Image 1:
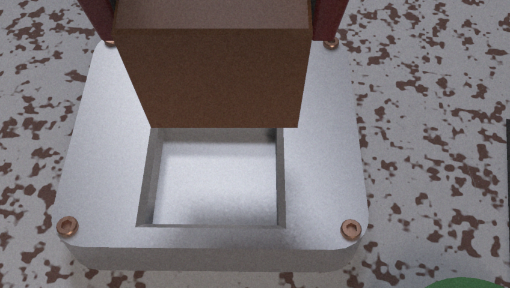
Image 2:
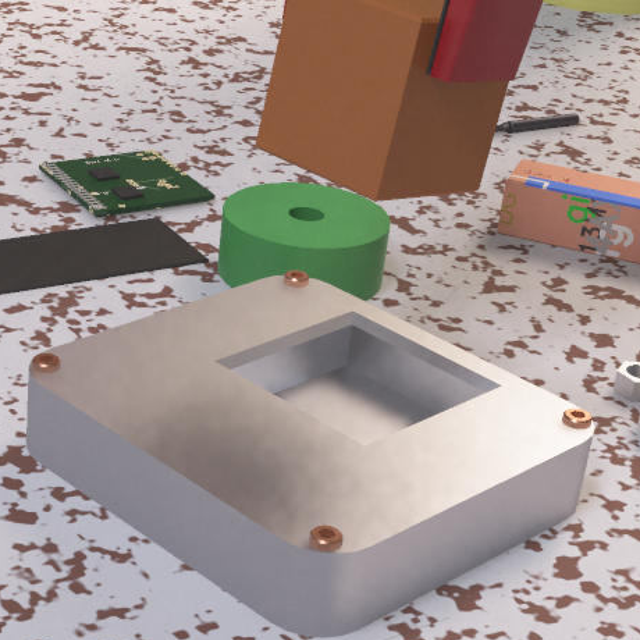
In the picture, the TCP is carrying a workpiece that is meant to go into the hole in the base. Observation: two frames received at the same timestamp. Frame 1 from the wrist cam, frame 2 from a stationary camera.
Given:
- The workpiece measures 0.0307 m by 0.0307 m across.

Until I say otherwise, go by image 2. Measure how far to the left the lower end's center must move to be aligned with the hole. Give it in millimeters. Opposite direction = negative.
-3.7

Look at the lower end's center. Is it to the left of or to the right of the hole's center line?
left

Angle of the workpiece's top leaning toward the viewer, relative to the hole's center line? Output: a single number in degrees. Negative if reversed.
-7

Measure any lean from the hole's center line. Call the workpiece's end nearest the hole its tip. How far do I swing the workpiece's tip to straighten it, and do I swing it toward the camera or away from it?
7°, away from the camera

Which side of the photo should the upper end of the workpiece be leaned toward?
The left.

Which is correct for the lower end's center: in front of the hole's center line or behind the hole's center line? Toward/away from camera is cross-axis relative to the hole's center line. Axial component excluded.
behind
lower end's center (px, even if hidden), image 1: (226, 68)
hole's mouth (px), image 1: (214, 163)
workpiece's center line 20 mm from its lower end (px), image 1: (220, 8)
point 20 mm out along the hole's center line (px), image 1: (210, 123)
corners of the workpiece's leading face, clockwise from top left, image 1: (165, 15), (290, 15), (294, 126), (155, 126)
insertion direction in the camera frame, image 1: [-0.01, 0.56, 0.83]
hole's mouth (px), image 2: (358, 373)
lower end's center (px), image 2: (366, 170)
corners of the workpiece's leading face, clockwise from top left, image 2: (259, 149), (359, 143), (473, 192), (374, 201)
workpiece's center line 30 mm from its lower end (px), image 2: (405, 13)
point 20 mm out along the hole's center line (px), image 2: (370, 282)
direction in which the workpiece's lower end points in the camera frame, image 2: [-0.19, 0.90, 0.40]
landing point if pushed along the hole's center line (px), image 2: (340, 363)
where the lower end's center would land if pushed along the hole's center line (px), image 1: (231, 164)
